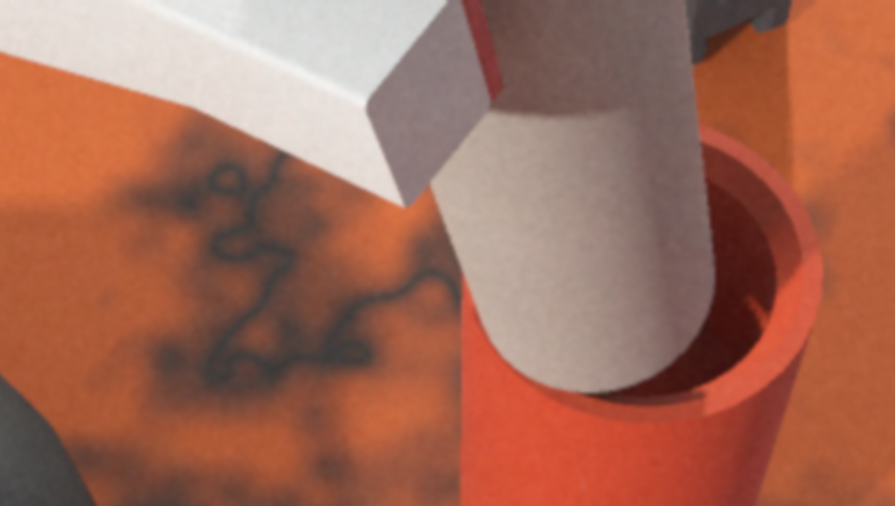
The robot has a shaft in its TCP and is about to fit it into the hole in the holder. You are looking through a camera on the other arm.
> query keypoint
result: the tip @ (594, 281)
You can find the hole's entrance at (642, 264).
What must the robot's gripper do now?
Swing the shaft's back end 9° right and 8° away from the camera, pivoting on its tip. Shift the shaft 0.39 cm right and 0.37 cm away from the camera. Then push it straight in.
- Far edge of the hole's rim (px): (657, 150)
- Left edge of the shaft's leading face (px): (478, 273)
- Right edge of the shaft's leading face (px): (713, 288)
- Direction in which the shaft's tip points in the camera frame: [0.17, 0.27, 0.95]
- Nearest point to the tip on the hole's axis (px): (644, 250)
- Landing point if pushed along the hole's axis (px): (592, 294)
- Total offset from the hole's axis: 0.54 cm
